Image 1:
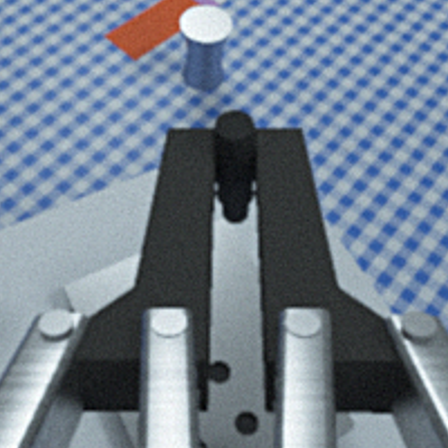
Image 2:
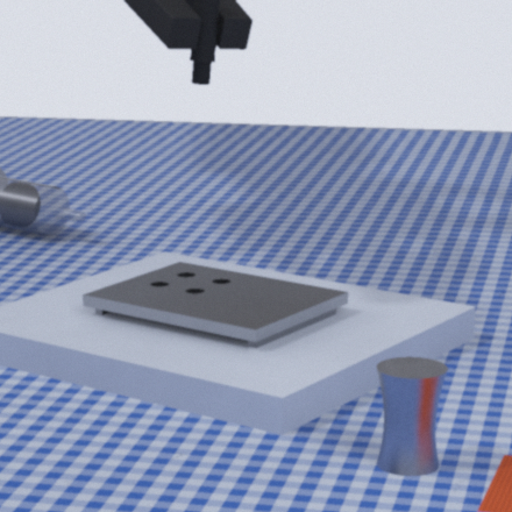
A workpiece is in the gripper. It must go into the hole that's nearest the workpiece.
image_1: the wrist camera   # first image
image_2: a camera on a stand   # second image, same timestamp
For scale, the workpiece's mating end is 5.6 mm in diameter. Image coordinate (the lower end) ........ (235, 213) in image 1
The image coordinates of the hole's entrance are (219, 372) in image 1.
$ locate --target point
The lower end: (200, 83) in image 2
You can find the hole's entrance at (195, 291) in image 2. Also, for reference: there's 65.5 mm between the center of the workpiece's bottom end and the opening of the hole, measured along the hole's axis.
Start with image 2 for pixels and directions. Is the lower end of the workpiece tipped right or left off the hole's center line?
Left
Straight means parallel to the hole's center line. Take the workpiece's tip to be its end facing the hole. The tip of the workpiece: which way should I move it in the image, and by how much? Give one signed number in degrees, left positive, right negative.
-4°
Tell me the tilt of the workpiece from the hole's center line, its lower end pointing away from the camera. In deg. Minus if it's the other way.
0
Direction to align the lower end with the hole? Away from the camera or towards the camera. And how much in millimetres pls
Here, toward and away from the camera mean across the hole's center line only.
Away, 3.6 mm
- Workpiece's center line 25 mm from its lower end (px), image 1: (234, 131)
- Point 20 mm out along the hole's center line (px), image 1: (223, 336)
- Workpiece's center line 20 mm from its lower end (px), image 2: (205, 15)
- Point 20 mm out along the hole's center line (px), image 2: (194, 229)
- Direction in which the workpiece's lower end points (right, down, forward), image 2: [-0.06, 0.94, 0.35]
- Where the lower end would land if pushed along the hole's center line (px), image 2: (201, 294)
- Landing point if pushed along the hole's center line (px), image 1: (218, 356)
